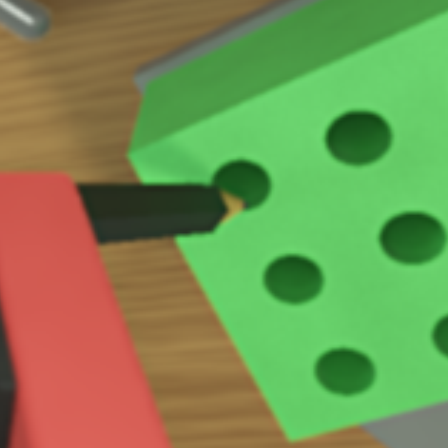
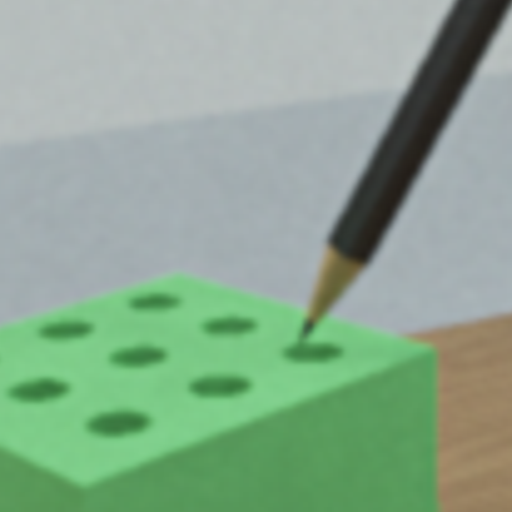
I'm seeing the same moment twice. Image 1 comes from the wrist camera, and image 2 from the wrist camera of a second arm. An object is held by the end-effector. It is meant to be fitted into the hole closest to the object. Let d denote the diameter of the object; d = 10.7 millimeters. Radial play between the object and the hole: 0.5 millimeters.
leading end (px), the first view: [245, 205]
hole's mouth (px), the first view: [240, 185]
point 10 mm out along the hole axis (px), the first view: [241, 203]
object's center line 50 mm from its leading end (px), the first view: [129, 211]
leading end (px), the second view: [301, 340]
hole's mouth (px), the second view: [312, 352]
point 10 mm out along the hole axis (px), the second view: [310, 301]
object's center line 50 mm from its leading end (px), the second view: [421, 116]
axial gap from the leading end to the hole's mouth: 1.3 mm
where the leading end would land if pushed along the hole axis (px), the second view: [301, 346]
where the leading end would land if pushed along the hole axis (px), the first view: [245, 203]
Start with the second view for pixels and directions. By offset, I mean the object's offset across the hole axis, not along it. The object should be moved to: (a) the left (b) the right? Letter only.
b
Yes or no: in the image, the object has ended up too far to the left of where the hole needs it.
Yes
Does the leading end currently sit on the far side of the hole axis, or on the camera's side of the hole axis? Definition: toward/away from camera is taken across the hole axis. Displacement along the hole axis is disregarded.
far side
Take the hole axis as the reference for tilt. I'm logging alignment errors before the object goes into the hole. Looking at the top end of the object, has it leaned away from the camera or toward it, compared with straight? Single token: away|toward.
toward
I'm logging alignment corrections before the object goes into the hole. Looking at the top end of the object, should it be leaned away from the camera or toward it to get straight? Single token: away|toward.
away
